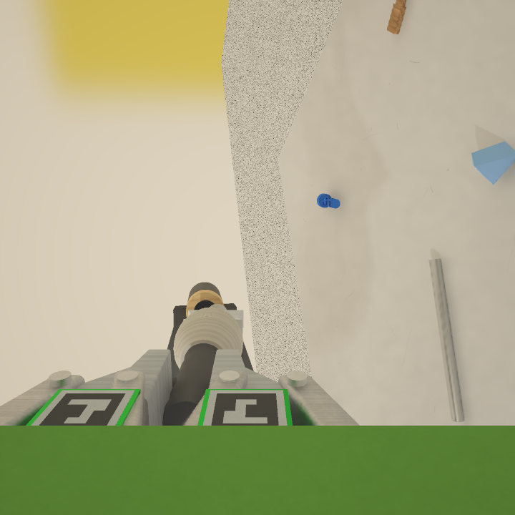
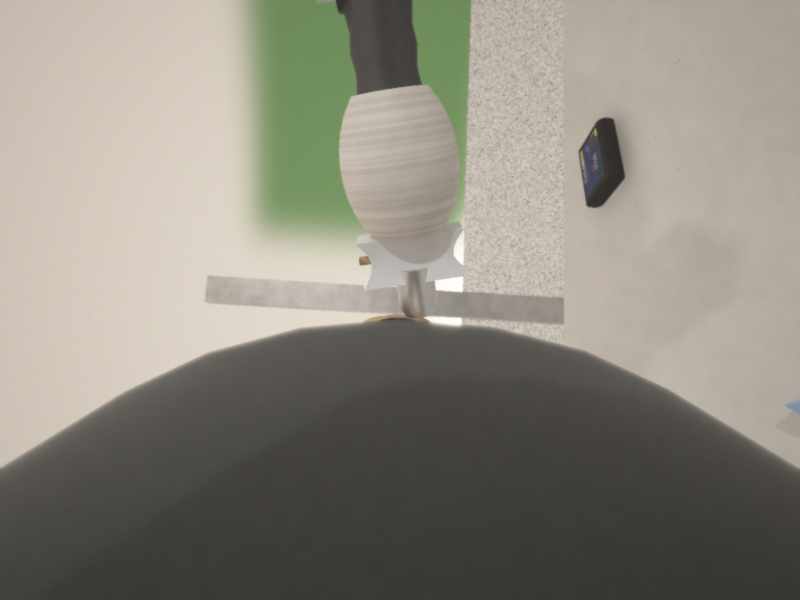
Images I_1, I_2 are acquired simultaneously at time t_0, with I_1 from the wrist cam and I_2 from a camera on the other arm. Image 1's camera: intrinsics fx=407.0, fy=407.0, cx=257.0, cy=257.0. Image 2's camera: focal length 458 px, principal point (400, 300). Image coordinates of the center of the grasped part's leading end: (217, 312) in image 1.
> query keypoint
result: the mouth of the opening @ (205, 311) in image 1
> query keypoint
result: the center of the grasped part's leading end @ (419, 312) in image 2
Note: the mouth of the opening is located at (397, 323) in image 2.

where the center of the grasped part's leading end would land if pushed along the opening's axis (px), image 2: (419, 323)
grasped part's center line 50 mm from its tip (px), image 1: (203, 364)
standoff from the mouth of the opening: 2.7 mm
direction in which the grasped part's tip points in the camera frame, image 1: [0.00, -0.21, 0.98]
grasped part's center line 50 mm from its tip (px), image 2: (387, 80)
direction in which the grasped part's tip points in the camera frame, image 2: [0.14, 0.92, 0.37]
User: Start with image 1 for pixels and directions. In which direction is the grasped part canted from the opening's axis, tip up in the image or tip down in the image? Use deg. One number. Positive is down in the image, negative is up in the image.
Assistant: -9
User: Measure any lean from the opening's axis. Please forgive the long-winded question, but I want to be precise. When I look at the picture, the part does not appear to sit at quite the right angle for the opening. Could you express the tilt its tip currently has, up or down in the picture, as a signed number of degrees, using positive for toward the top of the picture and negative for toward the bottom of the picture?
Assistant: +9°
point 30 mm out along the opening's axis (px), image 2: (396, 193)
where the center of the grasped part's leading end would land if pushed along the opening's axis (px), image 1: (217, 310)
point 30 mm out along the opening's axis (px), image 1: (206, 326)
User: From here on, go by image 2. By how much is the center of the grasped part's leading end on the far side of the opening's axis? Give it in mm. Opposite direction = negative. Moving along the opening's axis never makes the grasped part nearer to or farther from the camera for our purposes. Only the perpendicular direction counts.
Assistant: +0.3
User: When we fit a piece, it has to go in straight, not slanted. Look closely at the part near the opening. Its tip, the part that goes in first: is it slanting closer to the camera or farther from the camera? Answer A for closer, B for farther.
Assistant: B
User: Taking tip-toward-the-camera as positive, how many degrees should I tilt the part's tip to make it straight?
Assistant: 9 degrees
